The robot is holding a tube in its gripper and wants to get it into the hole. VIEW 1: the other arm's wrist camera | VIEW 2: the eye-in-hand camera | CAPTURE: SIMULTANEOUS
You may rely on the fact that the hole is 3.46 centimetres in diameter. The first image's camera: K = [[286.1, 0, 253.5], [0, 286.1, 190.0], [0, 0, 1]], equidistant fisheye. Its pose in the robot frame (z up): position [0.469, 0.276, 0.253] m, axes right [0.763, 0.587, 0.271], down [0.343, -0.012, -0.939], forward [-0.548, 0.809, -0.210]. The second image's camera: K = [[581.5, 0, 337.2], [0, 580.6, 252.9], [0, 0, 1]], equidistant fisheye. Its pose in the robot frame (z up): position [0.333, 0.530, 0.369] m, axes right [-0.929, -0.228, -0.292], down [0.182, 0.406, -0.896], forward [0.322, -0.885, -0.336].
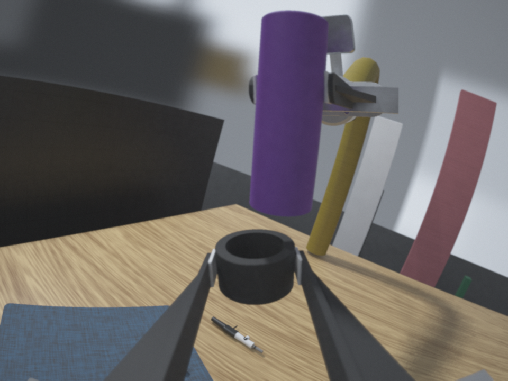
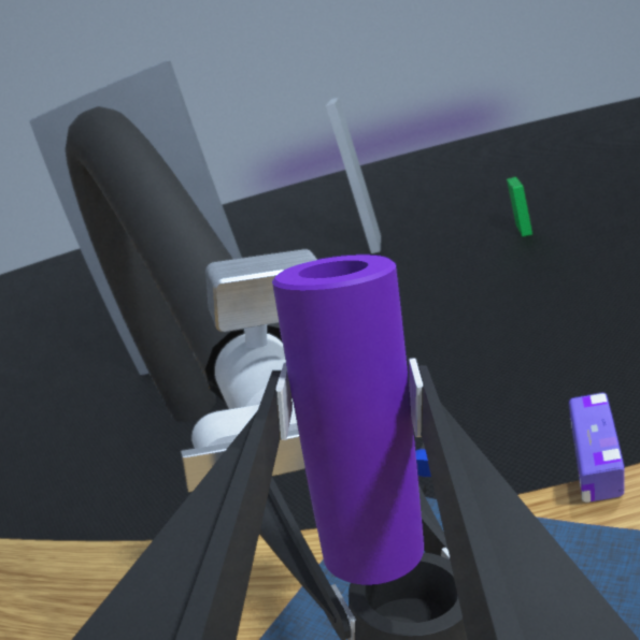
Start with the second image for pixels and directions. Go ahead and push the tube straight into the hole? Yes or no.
No. Tilt the tube's back end 5.6° to the right, pivoting on its tip. Move the tube 13.8 mm to the right and 5.5 mm away from the viewer. Then slide it straight in.
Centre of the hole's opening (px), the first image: [254, 244]
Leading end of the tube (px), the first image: [280, 204]
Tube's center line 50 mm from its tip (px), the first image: [288, 111]
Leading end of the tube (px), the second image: [373, 550]
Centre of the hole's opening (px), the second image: [411, 590]
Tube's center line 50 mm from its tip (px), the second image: [355, 425]
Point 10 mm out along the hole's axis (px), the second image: [412, 570]
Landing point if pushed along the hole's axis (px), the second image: [373, 600]
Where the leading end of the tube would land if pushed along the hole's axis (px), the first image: [280, 244]
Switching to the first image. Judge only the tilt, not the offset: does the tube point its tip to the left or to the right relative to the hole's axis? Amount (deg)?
Left, 5.4°
